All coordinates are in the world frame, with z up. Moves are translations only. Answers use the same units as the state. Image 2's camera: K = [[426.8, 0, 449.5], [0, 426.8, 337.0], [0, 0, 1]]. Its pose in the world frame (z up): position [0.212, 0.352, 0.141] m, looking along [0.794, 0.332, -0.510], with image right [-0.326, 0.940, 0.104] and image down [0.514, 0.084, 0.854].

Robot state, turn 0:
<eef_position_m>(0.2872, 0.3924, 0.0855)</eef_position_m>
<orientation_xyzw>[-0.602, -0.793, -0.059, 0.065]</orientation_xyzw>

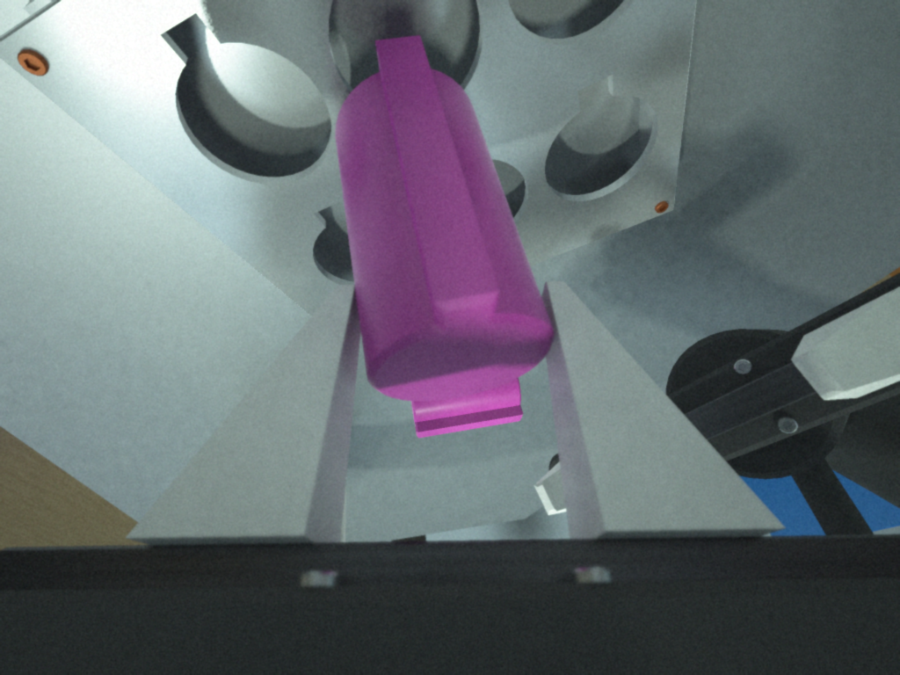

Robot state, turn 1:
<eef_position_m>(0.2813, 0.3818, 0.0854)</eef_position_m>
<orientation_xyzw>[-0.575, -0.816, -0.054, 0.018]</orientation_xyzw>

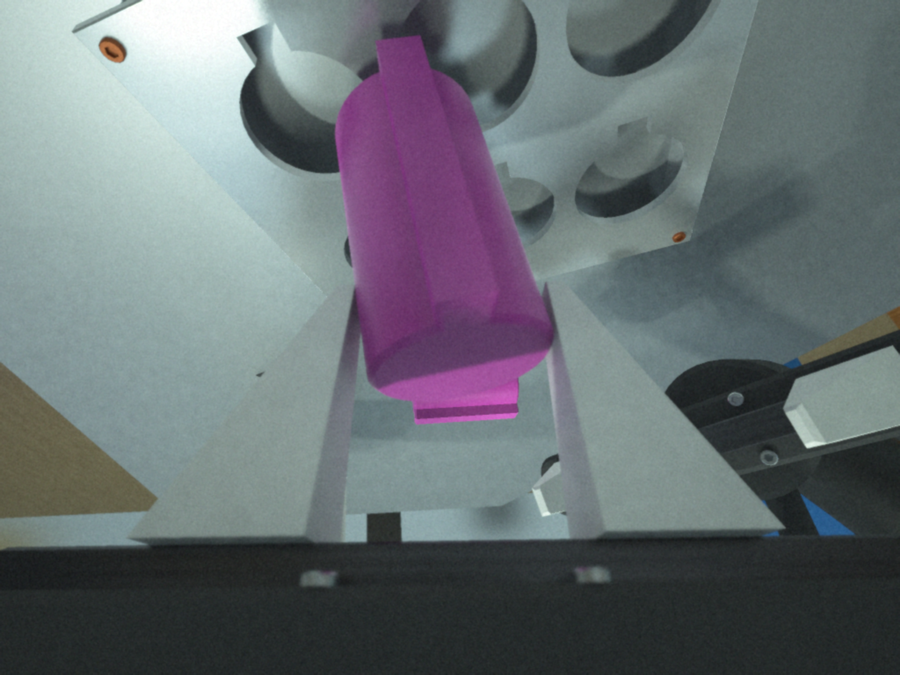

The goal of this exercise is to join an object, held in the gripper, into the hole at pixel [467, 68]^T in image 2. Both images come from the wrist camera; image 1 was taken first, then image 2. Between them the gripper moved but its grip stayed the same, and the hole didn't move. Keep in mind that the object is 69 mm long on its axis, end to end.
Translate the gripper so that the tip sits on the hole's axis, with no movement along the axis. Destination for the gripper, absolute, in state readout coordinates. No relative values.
(0.2650, 0.3943, 0.0854)
